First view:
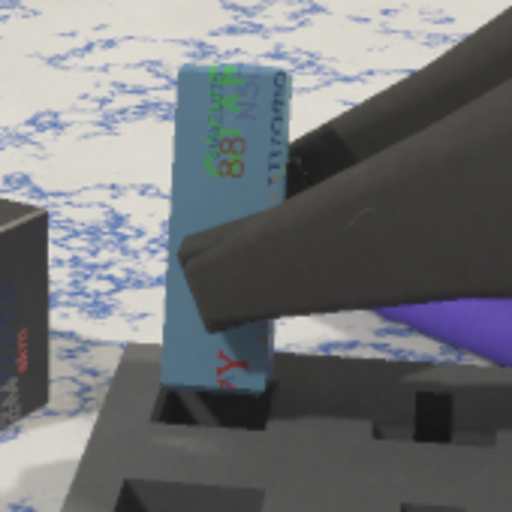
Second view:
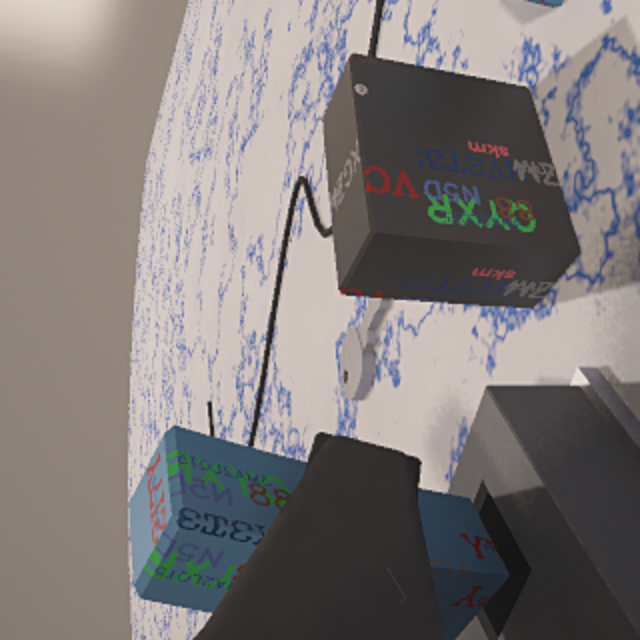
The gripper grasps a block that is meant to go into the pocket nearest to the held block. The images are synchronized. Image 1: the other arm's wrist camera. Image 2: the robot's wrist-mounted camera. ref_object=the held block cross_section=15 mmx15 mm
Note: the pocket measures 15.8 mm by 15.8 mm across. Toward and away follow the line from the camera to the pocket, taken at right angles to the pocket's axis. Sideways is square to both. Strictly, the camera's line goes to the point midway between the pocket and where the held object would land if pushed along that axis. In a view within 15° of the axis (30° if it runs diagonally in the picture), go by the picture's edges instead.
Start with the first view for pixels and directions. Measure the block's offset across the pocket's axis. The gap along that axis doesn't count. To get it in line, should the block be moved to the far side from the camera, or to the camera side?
To the far side from the camera, 1.0 mm.
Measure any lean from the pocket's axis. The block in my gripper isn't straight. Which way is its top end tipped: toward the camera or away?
Away from the camera.
